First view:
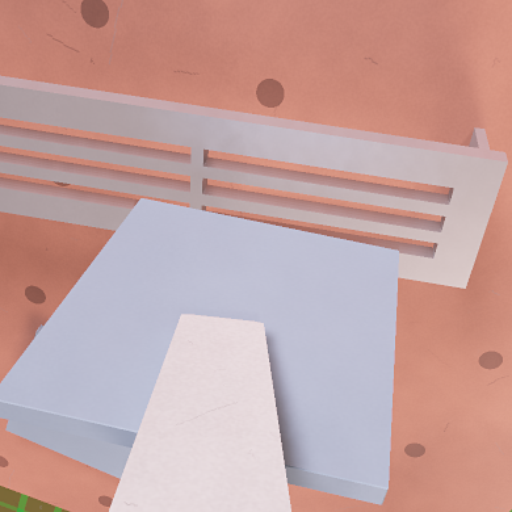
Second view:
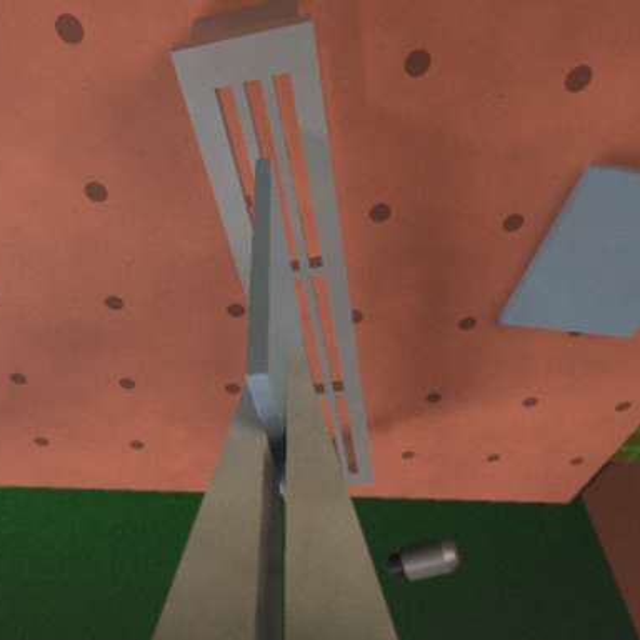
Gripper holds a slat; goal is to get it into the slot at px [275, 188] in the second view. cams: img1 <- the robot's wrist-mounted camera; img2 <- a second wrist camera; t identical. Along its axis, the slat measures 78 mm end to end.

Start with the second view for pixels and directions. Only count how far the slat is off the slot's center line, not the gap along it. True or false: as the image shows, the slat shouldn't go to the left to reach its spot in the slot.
False
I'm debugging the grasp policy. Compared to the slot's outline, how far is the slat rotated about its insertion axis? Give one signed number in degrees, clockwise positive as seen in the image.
2.0°
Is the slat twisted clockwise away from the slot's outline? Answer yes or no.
Yes
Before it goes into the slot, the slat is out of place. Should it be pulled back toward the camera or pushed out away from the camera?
Pulled back
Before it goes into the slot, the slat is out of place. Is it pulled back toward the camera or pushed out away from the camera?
Pushed out
